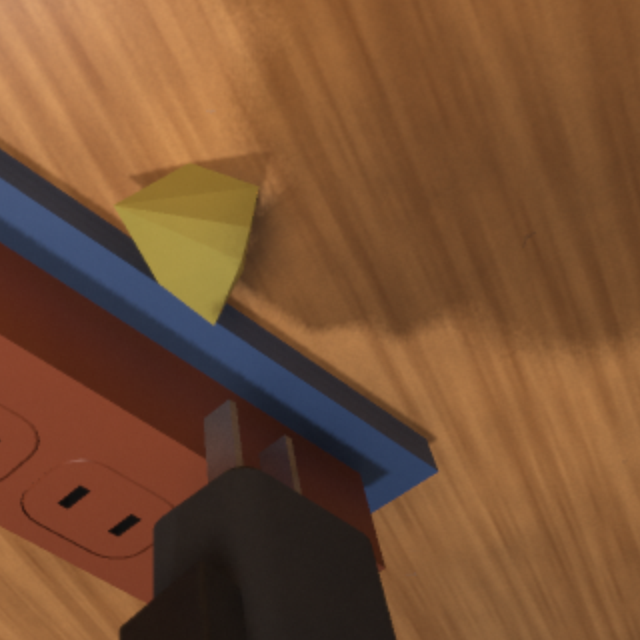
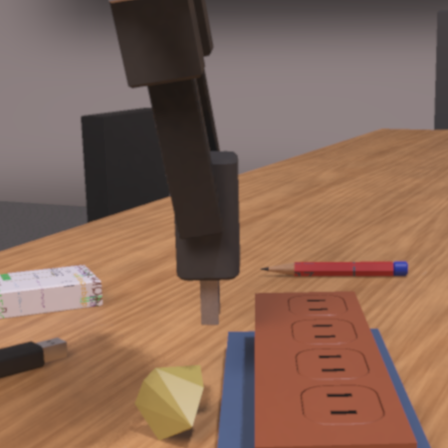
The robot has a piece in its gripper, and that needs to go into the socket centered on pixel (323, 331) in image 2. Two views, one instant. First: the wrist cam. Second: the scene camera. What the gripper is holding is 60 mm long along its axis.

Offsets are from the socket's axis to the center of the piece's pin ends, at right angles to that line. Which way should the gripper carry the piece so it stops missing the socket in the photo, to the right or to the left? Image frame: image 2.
It should carry it to the right.
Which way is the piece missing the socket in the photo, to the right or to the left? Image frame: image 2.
It's missing it to the left.
